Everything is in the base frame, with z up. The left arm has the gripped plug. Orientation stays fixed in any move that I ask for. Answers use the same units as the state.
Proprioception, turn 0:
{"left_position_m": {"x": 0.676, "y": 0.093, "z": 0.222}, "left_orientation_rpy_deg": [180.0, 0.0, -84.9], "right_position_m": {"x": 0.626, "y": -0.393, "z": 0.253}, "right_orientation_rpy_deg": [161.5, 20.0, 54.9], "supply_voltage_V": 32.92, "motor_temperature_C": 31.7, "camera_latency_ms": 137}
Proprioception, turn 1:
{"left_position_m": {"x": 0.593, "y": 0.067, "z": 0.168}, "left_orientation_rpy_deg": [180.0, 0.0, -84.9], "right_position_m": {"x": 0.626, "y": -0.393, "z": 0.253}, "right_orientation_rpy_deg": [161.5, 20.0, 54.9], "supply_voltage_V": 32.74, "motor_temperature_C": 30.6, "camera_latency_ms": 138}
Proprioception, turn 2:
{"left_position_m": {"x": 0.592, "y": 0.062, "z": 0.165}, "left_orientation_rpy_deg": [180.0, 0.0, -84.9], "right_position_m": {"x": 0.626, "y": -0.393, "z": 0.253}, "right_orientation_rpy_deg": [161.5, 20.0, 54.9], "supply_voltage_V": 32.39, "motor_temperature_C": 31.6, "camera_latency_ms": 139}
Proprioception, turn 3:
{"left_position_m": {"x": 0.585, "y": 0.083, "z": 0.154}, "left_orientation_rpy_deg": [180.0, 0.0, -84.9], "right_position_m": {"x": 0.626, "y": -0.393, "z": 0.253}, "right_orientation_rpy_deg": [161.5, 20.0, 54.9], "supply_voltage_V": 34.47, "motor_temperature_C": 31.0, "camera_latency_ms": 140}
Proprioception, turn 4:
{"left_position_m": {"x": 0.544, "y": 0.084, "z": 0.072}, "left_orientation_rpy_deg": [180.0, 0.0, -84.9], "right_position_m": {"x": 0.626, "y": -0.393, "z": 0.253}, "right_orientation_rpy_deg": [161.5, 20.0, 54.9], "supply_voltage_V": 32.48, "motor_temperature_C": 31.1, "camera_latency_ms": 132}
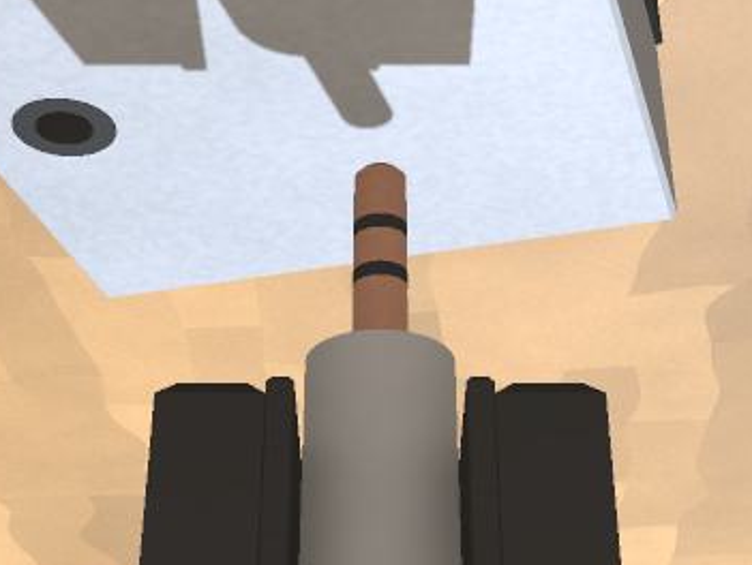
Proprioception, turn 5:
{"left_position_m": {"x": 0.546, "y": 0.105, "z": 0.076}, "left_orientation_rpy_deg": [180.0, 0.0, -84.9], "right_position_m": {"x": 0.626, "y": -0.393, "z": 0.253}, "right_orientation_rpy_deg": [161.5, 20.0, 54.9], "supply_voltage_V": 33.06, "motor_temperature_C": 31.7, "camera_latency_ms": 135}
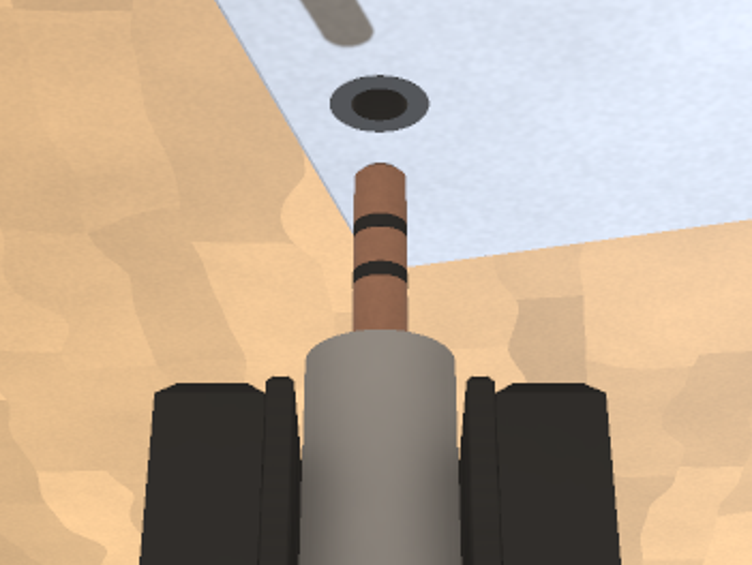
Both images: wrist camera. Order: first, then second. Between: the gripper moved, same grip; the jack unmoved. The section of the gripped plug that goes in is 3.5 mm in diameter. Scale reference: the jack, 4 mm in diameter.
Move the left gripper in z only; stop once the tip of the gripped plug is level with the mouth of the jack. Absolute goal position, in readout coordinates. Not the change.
{"x": 0.546, "y": 0.105, "z": 0.069}
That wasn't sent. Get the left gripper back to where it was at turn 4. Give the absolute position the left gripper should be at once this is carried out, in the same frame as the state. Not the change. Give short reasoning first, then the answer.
Now at {"x": 0.546, "y": 0.105, "z": 0.076}
Move by {"x": -0.002, "y": -0.021, "z": -0.004}
x: 0.546 - 0.002 = 0.544
y: 0.105 - 0.021 = 0.084
z: 0.076 - 0.004 = 0.072
Answer: {"x": 0.544, "y": 0.084, "z": 0.072}
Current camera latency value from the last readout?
135 ms
